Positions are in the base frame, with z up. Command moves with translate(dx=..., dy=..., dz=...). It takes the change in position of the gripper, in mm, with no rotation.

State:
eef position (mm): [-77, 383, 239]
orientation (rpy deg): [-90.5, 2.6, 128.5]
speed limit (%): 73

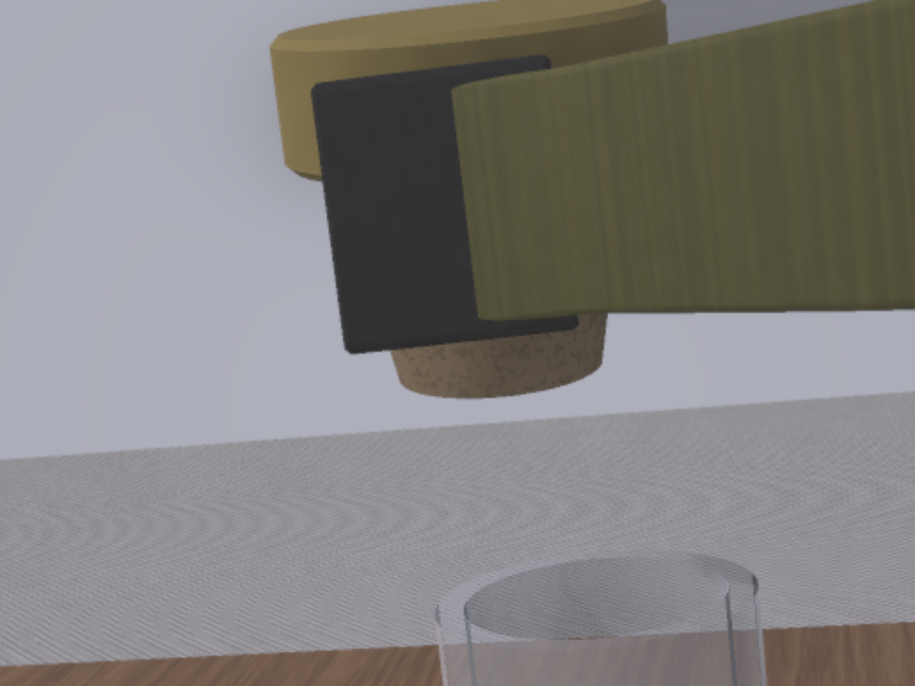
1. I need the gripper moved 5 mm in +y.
translate(dx=0, dy=5, dz=0)
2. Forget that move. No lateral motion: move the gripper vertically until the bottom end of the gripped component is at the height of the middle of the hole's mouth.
translate(dx=0, dy=0, dz=-29)
